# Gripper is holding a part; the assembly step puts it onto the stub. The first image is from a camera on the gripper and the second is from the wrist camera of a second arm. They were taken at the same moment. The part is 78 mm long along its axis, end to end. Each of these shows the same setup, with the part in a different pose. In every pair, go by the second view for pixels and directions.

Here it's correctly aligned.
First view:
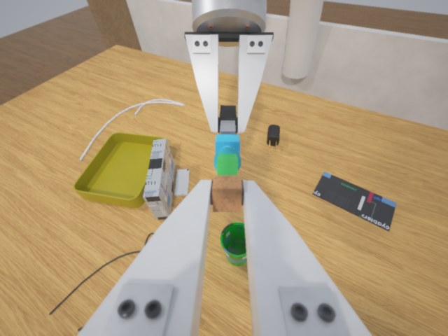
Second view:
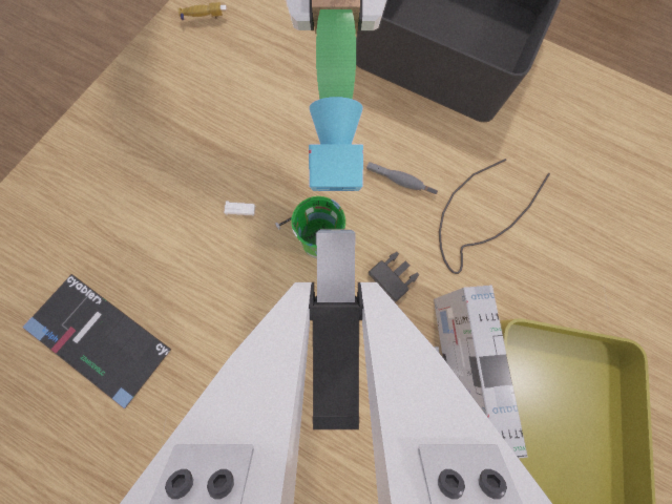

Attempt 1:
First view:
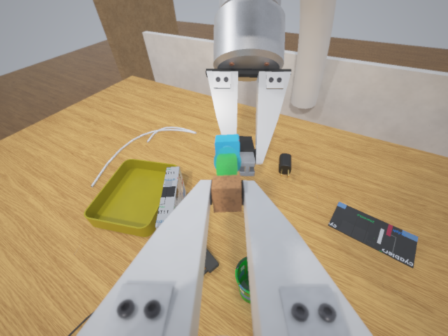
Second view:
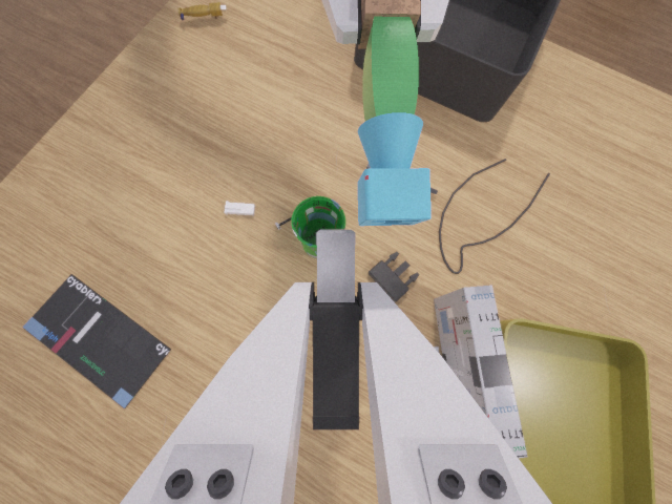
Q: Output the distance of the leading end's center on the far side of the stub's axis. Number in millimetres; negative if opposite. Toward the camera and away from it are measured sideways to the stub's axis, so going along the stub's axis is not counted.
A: -24

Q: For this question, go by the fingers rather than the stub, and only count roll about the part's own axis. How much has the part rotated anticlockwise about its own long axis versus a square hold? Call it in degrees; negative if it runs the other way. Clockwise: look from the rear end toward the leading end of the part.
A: 4

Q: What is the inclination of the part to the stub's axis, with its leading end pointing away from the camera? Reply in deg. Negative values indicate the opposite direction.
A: -6
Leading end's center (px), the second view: (392, 222)

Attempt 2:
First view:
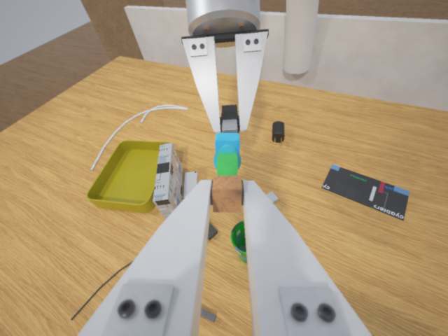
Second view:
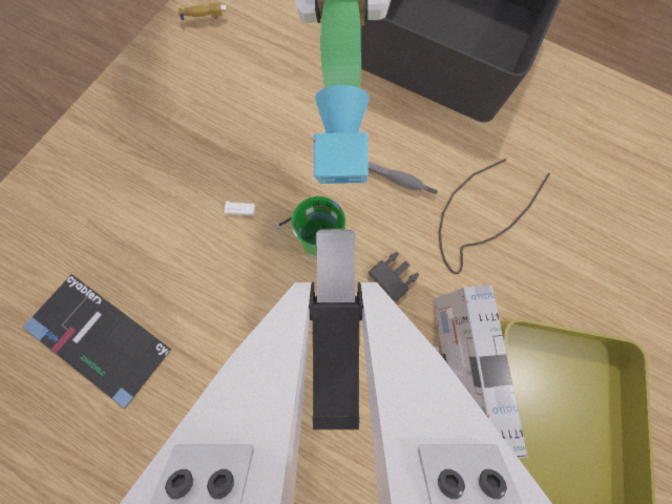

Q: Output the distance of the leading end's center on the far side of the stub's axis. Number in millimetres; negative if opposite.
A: -2

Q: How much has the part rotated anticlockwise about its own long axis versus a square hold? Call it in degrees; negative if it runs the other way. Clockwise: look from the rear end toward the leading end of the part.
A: 0

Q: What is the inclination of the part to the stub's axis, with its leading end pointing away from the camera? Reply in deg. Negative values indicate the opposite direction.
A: -2
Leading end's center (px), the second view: (341, 180)

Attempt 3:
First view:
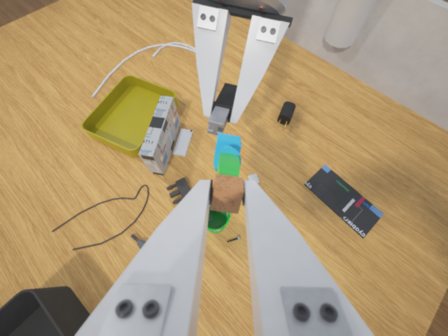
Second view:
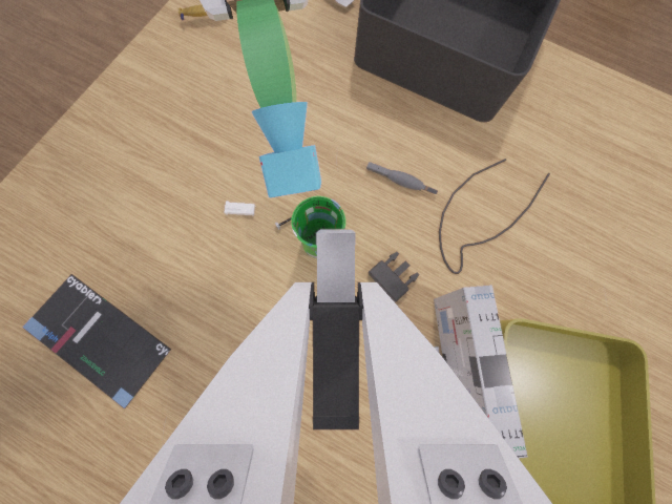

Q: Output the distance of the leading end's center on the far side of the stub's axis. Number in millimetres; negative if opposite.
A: 3

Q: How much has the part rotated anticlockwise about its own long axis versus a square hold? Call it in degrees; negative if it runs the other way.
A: -9

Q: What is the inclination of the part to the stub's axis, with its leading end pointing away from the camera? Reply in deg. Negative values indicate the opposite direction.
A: 14
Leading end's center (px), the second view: (296, 189)

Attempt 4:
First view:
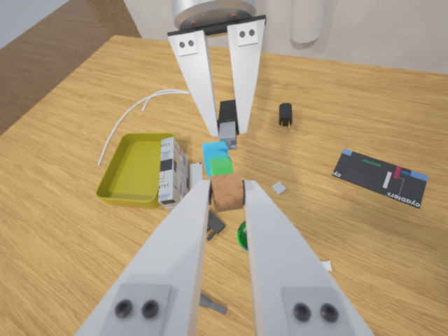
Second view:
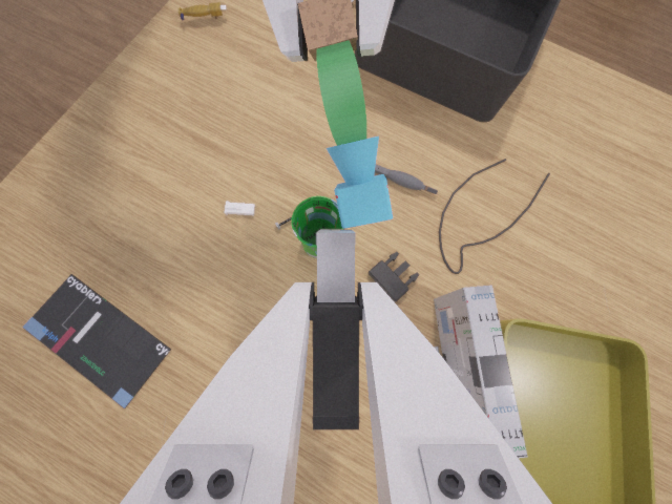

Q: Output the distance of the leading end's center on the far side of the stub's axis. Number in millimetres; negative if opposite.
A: 5

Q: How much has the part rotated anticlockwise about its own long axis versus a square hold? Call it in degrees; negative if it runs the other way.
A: 4

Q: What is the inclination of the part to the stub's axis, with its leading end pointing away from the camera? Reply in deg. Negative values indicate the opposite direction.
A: 13
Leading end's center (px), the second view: (367, 218)
